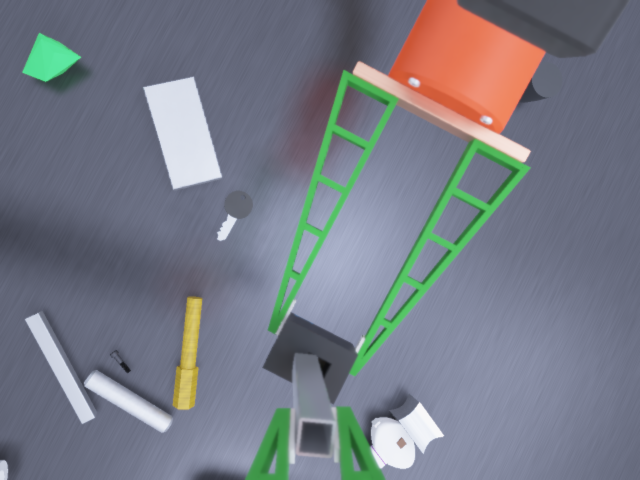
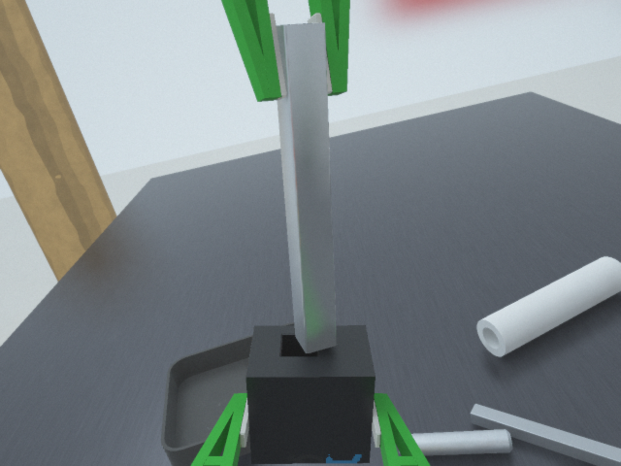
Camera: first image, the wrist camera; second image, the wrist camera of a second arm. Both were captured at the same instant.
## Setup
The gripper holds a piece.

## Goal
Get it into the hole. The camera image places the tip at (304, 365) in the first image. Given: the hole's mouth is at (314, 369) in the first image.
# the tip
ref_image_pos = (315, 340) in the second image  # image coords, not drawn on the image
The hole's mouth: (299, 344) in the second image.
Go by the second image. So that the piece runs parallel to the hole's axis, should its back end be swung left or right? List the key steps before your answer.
Tip at (315, 340)
50 mm back along its center line: (306, 181)
If it were straight, that would be at (316, 181)
The difference has a component of 10.3 px left
At about 3.84 px/mm, that's 10.3 / 3.84 = 2.7 mm
Its back end leans asin(2.7 / 50) = 3° that way, so its tip points right
Answer: Right
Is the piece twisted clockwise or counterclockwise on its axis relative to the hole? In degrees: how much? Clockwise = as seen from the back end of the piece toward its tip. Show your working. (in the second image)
Across its tip, its midline runs from (300, 344) to (331, 335)
Matched to the hole, that would run from (299, 340) to (332, 339)
So it's rolled about 21° counterclockwise
Answer: Counterclockwise, 21°
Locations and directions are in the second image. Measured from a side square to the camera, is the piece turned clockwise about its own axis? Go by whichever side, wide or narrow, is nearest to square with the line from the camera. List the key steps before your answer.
Across its tip, its midline runs from (300, 344) to (331, 335)
Square to the camera, that would run from (299, 341) to (332, 339)
So it's rolled about 20° counterclockwise
Answer: No
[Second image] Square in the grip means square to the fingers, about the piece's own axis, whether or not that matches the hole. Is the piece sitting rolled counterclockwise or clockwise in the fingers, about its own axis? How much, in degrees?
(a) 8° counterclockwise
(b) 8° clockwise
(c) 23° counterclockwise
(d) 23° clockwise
b
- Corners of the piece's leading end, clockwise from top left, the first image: (294, 352), (317, 355), (314, 377), (292, 375)
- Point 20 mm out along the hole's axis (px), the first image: (314, 379)
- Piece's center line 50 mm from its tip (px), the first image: (309, 397)
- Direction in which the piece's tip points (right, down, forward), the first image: [-0.07, 0.02, 1.00]
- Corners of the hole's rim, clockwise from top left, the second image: (282, 333), (317, 333), (317, 355), (281, 355)
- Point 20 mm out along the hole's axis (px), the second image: (299, 286)
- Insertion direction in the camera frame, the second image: [0.00, 0.91, 0.41]
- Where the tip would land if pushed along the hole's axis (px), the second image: (315, 344)
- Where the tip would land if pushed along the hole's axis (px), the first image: (304, 364)
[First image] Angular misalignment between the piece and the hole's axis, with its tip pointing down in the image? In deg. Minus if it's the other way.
-1
